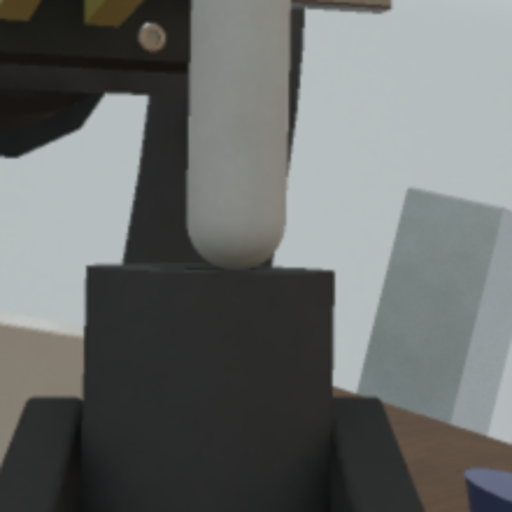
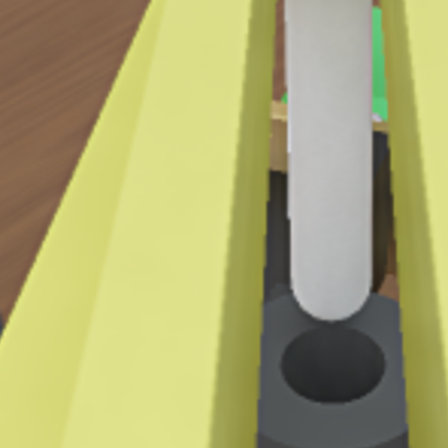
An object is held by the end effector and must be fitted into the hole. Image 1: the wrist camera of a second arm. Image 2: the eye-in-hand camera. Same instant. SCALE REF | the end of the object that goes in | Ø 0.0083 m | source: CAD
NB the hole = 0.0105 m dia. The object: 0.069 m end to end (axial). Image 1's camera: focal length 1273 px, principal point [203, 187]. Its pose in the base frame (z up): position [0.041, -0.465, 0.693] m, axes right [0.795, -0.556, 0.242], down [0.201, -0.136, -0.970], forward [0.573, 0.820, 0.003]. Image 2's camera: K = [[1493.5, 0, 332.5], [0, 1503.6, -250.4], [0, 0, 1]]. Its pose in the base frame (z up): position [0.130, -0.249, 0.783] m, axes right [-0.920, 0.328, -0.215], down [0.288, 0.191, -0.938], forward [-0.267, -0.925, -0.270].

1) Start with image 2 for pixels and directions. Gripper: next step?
Shift the object 7.4 mm towards the camera. Then push it straight in.
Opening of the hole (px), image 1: [210, 268]
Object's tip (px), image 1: [235, 269]
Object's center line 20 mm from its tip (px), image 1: [240, 29]
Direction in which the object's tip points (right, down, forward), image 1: [-0.02, 1.00, -0.03]
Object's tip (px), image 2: [331, 309]
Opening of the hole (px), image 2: [332, 363]
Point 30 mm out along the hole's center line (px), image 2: [330, 105]
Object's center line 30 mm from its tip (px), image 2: [328, 59]
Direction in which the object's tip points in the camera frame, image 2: [0.01, 0.93, 0.36]
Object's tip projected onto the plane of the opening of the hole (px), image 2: [331, 310]
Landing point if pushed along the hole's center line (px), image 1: [235, 271]
